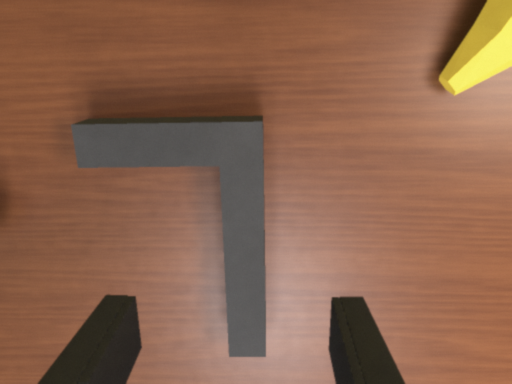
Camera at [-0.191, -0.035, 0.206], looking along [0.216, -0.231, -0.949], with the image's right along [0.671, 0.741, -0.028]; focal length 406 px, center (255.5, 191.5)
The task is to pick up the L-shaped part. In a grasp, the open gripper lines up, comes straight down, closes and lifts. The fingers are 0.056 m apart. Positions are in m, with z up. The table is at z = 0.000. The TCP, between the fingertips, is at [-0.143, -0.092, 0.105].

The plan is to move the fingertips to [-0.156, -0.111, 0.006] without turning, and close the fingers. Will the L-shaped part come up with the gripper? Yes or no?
No
